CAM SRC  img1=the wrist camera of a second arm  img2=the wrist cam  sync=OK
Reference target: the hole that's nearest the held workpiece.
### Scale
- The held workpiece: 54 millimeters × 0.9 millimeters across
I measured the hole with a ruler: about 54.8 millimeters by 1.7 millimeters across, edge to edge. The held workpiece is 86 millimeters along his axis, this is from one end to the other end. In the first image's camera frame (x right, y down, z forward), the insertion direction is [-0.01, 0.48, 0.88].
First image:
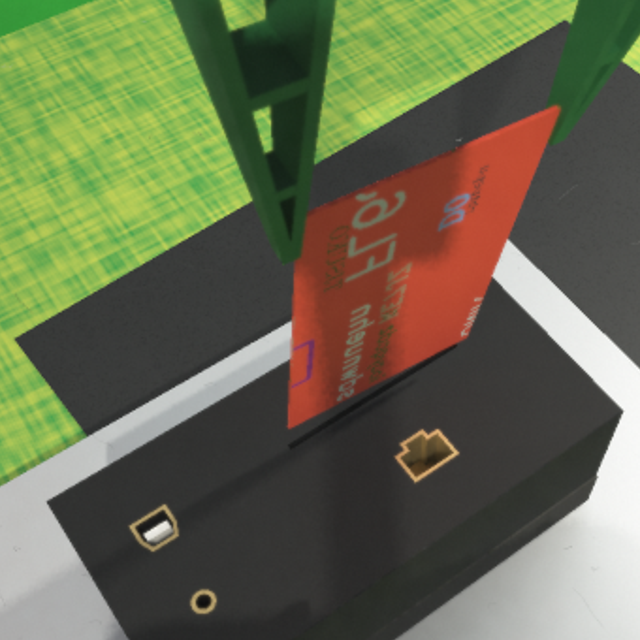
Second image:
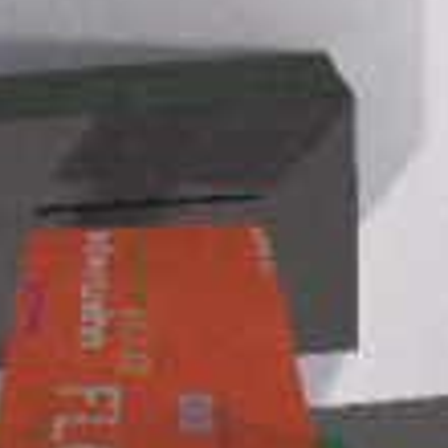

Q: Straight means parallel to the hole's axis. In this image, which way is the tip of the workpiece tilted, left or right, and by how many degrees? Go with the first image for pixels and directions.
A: Left, 7 degrees
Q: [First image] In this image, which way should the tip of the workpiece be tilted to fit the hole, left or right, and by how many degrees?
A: Right, 7 degrees
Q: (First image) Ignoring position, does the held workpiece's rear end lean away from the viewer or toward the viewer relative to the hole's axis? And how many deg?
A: 6° toward
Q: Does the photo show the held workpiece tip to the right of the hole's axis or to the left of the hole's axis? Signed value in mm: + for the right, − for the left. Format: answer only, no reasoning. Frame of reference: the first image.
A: 1.5
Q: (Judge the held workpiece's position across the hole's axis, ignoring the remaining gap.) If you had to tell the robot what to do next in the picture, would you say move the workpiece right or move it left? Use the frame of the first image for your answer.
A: I'd say move it left.
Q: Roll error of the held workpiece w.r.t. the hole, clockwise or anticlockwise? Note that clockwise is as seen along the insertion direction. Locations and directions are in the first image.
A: Clockwise
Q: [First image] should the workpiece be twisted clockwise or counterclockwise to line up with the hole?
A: counterclockwise
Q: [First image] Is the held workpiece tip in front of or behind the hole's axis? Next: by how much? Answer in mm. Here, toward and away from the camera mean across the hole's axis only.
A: 2.2 mm in front
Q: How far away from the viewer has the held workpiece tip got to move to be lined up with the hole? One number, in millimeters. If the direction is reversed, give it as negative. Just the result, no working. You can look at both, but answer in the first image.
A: 2.2
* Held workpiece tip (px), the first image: (380, 380)
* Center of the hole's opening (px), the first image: (375, 393)
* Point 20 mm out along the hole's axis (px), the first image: (373, 352)
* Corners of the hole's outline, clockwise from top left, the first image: (289, 443), (452, 343), (456, 347), (293, 448)
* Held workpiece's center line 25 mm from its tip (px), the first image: (392, 333)
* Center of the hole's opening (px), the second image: (146, 203)
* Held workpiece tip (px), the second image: (145, 229)
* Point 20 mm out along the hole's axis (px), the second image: (142, 232)
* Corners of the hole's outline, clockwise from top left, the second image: (36, 207), (258, 193), (259, 199), (36, 213)
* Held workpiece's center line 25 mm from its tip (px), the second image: (147, 287)
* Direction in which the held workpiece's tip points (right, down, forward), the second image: [0.03, -0.41, 0.91]
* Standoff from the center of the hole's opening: 10.3 mm
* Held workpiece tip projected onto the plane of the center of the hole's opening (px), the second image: (147, 214)
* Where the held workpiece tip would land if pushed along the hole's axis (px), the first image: (381, 400)
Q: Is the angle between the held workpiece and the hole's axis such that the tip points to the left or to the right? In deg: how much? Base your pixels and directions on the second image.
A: 5° left
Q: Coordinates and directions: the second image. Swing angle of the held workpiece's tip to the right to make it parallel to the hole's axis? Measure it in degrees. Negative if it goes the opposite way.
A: 5
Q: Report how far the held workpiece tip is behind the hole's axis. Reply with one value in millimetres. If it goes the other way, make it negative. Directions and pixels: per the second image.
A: 2.6
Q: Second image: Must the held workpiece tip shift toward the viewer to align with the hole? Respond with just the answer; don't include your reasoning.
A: Yes
